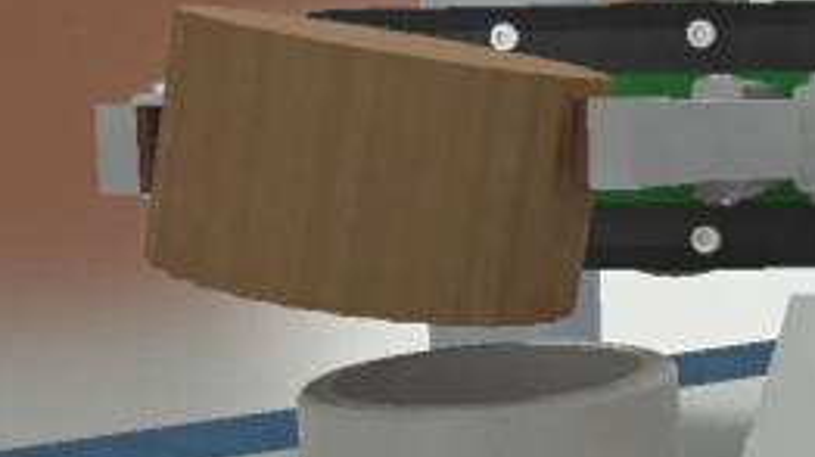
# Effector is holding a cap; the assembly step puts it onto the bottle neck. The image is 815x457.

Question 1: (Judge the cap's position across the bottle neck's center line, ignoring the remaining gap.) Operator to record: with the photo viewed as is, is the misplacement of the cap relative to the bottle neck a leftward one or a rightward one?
Leftward
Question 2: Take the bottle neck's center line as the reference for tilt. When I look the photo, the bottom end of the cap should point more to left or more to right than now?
right
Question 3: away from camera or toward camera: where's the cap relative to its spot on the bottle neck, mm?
away from camera, 10.6 mm
